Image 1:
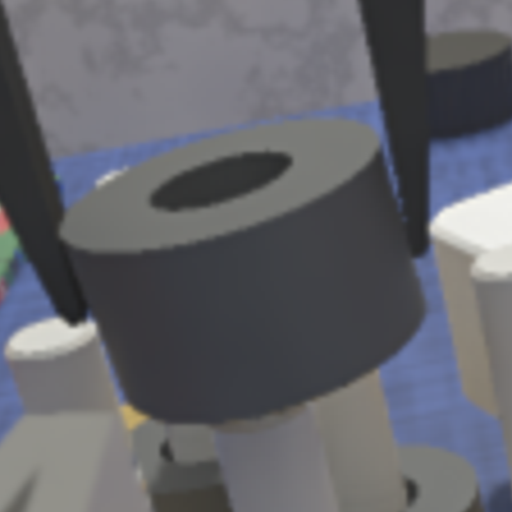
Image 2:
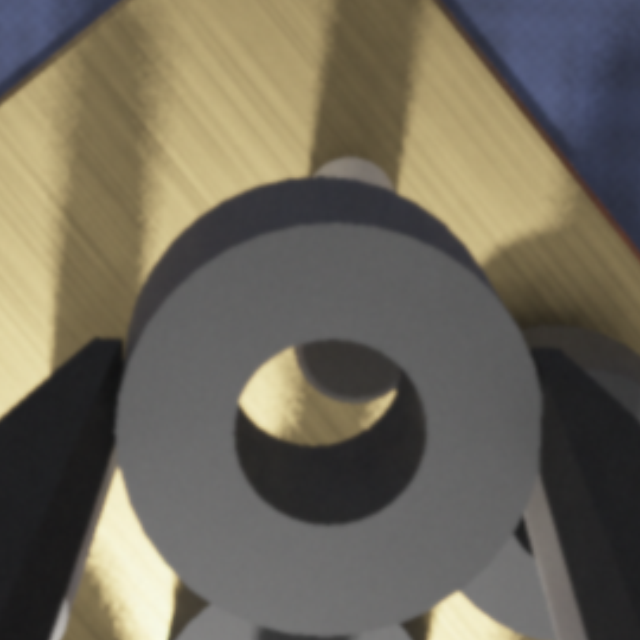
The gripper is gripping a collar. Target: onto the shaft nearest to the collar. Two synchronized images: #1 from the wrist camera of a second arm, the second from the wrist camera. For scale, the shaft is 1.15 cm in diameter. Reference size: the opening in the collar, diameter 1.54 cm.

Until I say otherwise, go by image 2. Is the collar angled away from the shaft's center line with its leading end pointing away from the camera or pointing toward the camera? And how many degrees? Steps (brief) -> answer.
Leading end at [315, 362]
10 mm back along its center line: [323, 396]
If it were straight, that would be at [314, 396]
The difference has a component of 0.6 px away from the camera
At about 11.44 px/mm, that's 0.6 / 11.44 = 0.1 mm
Its back end leans asin(0.1 / 10) = 1° that way, so its leading end points toward the camera
Answer: Toward, 1°

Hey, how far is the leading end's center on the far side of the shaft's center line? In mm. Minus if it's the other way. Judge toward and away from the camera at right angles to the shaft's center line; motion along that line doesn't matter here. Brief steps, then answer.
Image 2: leading end at [315, 362], shaft at [355, 346]
Image 1: leading end at [276, 346], shaft at [257, 401]
Let g be the gap along the axis, d the offset away from image 2's camera, and s the offset to the right in image 2
s ≈ -3.6 mm
In image 2 it looks 1.3 mm out along the axis: 0.27 g + 0.96 d + 0.03 s = 1.3
In image 1 it looks 5.3 mm out along the axis: 0.91 g + 0.41 d + 0.04 s = 5.3
Solving: g = 6.1 mm, d = -0.2 mm
Answer: -0.2

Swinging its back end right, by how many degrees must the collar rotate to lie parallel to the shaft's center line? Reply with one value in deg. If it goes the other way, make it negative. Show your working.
Leading end at [315, 362]
10 mm back along its center line: [323, 396]
If it were straight, that would be at [314, 396]
The difference has a component of 8.4 px right
At about 11.84 px/mm, that's 8.4 / 11.84 = 0.7 mm
Its back end leans asin(0.7 / 10) = 4° that way, so its leading end points left
Answer: -4
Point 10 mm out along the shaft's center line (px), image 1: [235, 320]
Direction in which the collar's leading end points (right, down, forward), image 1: [0.21, 0.86, 0.46]
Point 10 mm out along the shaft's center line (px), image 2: [356, 378]
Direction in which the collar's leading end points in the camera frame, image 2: [-0.05, -0.15, 0.99]
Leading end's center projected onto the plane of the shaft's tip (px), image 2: [316, 343]
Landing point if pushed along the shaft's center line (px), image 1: [289, 396]

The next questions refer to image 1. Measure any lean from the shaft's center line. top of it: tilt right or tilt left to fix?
right

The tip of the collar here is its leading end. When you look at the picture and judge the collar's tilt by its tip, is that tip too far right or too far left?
The tip is too far right.
